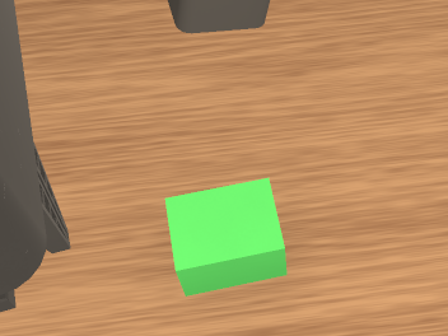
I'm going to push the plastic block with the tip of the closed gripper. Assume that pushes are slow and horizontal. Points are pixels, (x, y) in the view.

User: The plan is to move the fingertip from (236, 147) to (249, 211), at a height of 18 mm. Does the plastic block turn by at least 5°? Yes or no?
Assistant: Yes
